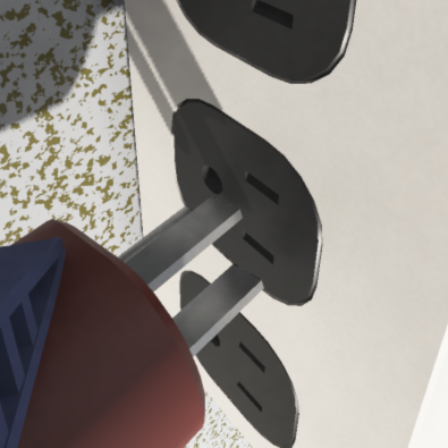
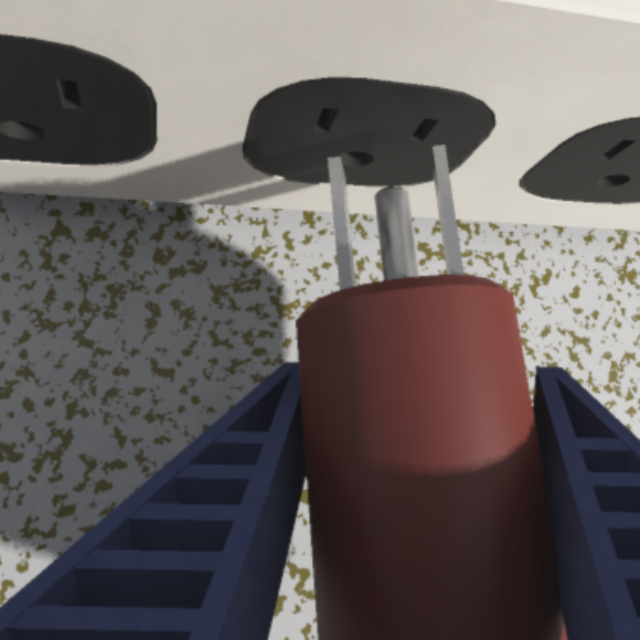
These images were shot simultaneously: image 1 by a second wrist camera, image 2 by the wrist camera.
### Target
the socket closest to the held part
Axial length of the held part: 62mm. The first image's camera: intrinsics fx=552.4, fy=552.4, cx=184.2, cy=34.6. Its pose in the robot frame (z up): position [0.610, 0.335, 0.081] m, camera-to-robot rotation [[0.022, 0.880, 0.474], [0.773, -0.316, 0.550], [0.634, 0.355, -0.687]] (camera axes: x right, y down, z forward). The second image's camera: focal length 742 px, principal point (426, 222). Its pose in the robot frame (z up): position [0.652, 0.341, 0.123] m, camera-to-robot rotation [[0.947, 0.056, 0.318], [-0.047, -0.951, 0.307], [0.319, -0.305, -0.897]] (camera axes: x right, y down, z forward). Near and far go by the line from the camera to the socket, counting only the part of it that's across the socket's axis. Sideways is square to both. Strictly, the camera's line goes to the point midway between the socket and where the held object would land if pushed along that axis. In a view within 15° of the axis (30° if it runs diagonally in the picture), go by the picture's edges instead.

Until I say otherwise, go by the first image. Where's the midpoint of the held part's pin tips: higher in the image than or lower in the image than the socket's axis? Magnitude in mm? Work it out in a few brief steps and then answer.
Tip at (216, 229), socket at (236, 199)
Gap along the axis ≈ 4.7 mm
Pushed straight in, it lands at (238, 214)
Its miss has a component of 13.4 px toward the bottom of the picture
Scale that way ≈ 6.49 px/mm
Offset = 13.4 / 6.49 = 2.1 mm
=> 2.1 mm lower

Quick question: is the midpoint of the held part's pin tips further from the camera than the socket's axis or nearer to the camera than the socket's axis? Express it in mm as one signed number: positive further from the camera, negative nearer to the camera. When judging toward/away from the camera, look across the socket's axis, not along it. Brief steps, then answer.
The first image: tip at (216, 229), socket at (236, 199)
The second image: tip at (389, 175), socket at (365, 142)
Let g be the gap along the axis, d the offset away from the first image's camera, and s the offset downward in the first image
s ≈ 2.1 mm
In the first image it looks 5.1 mm out along the axis: 0.86 g + 0.5 d - 0.01 s = 5.1
In the second image it looks 3.0 mm across the axis (right is positive): 0.65 d + 0.76 s = 3.0
Solving: g = 4.7 mm, d = 2.2 mm
=> 2.2

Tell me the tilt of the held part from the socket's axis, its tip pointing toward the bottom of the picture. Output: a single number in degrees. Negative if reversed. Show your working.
Tip at (216, 229)
30 mm back along its center line: (50, 365)
If it were straight, that would be at (42, 348)
The difference has a component of 18.9 px toward the bottom of the picture
At about 8.36 px/mm, that's 18.9 / 8.36 = 2.3 mm
Its rear end leans asin(2.3 / 30) = 4° that way, so its tip points toward the top of the picture
=> -4

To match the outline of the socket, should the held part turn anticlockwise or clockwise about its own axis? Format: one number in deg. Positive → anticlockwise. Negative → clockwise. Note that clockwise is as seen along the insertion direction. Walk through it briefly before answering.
Across its tip, its midline runs from (204, 191) to (228, 265)
Matched to the socket, that would run from (214, 197) to (218, 258)
So it's rolled about 18° anticlockwise
=> -18
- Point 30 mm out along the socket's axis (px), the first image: (70, 309)
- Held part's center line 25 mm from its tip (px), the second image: (411, 365)
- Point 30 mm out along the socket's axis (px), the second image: (371, 371)
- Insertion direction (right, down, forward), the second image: [-0.05, -0.95, 0.31]
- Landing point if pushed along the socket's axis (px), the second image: (388, 142)
